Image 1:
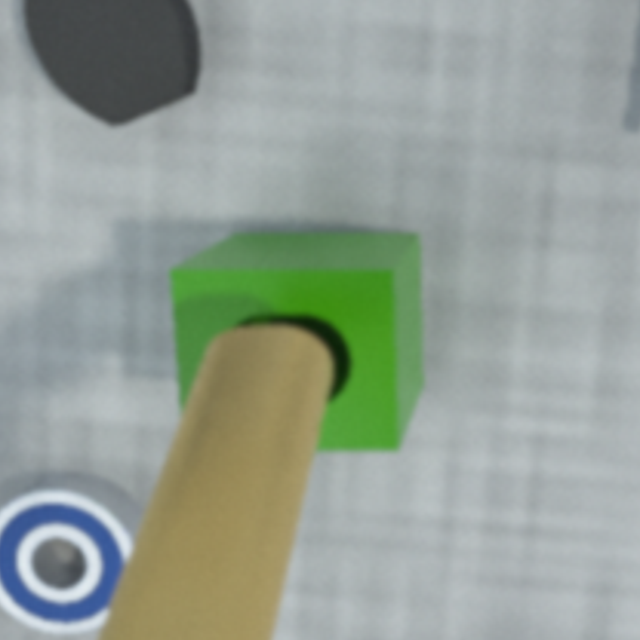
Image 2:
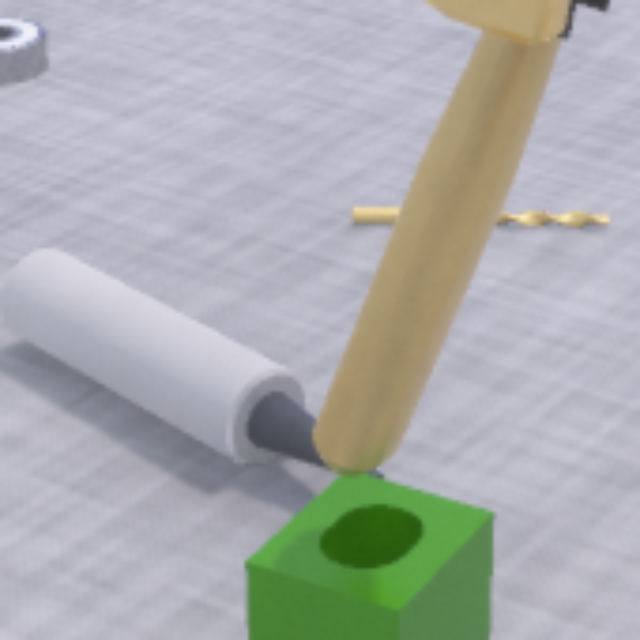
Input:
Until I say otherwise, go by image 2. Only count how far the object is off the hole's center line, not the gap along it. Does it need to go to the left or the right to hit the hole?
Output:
right
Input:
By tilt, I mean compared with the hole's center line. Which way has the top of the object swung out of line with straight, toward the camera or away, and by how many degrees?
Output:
Toward the camera, 9.4°
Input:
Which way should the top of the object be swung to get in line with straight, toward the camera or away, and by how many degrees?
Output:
Away from the camera, 9.4°
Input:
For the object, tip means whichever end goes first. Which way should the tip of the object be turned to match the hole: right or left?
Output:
Right
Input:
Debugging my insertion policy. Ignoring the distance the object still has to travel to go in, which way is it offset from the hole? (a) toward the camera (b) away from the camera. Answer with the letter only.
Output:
b
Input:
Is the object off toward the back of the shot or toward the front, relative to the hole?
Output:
Toward the back
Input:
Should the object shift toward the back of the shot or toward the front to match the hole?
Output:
Toward the front
